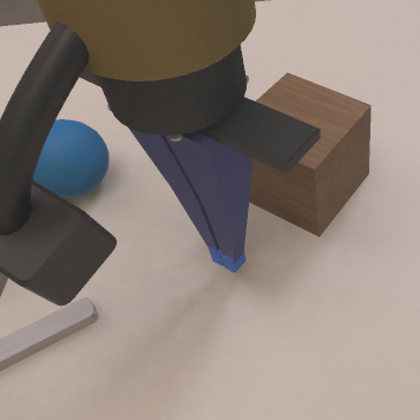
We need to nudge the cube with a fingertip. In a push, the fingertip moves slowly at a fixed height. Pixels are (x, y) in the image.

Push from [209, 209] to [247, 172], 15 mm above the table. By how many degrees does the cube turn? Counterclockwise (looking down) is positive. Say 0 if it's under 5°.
-11
